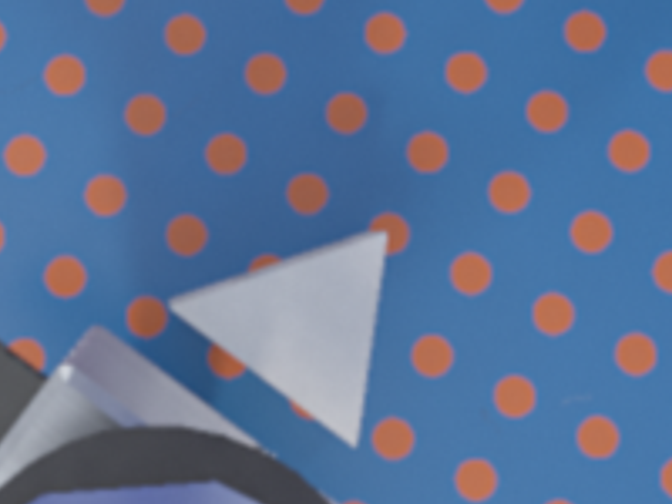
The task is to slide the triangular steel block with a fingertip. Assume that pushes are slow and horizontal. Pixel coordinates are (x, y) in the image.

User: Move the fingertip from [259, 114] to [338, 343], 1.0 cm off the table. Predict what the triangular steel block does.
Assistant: It slides, and turns clockwise by about 55° (seen from above).
